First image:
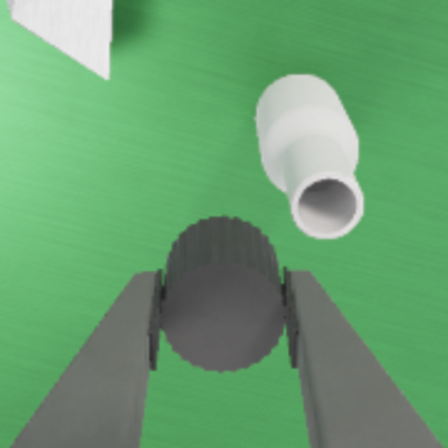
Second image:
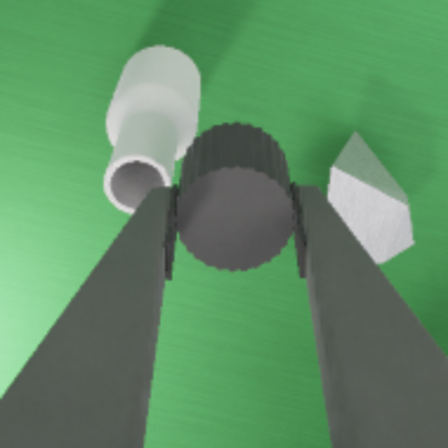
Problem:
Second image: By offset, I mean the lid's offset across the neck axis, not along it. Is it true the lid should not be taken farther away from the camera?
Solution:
No
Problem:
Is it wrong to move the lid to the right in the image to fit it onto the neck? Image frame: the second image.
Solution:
Yes
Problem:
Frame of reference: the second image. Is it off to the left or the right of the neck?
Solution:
right
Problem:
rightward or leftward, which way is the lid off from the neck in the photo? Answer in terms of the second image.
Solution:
rightward
